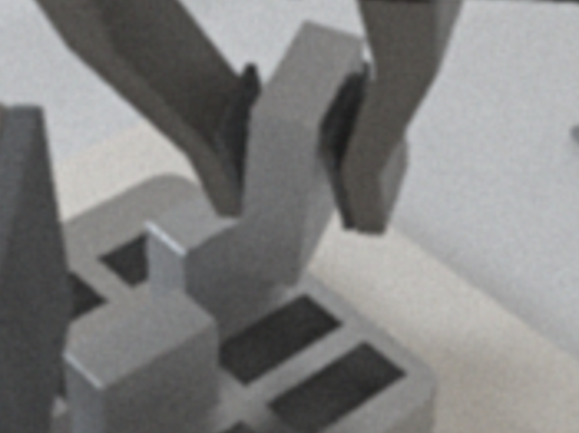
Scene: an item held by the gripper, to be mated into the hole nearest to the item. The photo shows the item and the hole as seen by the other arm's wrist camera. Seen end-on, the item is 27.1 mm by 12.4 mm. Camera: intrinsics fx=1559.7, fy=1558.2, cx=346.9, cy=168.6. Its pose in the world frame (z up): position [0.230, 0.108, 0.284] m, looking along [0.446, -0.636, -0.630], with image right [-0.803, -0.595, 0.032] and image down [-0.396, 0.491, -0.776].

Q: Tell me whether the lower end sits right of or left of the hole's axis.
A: Right
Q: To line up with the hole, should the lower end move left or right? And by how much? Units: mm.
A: Left, 2.9 mm
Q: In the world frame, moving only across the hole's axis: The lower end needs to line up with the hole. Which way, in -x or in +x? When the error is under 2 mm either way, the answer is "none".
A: none
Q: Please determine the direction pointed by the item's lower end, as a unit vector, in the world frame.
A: [0.12, -0.04, -0.99]
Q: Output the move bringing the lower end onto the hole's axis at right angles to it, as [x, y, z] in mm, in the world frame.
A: [0.5, 4.0, 0.0]
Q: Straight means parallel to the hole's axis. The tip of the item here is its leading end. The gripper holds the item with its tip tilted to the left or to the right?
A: The tip is tilted to the left.
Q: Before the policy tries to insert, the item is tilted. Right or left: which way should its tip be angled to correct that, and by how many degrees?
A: Right, 4 degrees
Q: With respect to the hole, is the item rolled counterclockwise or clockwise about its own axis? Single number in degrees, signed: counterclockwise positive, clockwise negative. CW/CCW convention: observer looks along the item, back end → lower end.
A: 29
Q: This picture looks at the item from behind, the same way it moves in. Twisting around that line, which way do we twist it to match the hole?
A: Clockwise.
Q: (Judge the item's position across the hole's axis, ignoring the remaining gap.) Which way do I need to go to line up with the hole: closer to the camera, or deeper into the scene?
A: Closer to the camera.
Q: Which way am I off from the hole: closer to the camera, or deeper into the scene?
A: Deeper into the scene.
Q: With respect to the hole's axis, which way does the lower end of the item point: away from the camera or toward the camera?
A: Away
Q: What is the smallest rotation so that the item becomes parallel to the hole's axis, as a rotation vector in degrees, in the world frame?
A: [2, 7, 0]
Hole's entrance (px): (276, 338)
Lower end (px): (290, 233)
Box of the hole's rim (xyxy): [204, 291, 346, 388]
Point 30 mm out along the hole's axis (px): (276, 231)
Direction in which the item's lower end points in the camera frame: [-0.11, 0.70, 0.70]
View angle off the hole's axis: 45°
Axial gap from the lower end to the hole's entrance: 26.9 mm
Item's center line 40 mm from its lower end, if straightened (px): (292, 71)
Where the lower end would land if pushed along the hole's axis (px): (289, 328)
